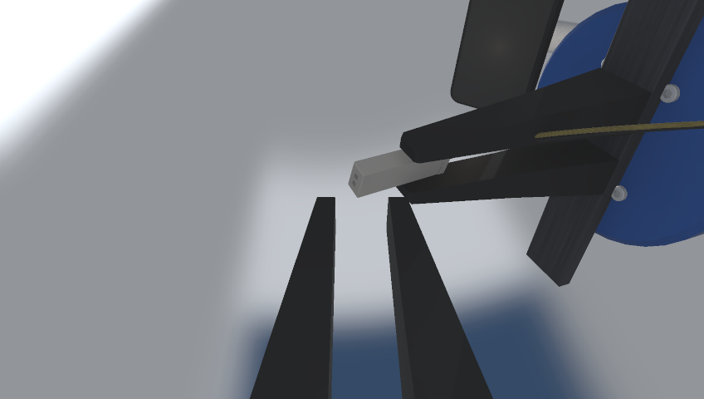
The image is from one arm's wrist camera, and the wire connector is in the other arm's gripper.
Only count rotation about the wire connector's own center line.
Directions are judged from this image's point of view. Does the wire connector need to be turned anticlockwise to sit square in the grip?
yes

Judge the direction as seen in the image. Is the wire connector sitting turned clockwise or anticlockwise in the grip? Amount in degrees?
14 degrees clockwise
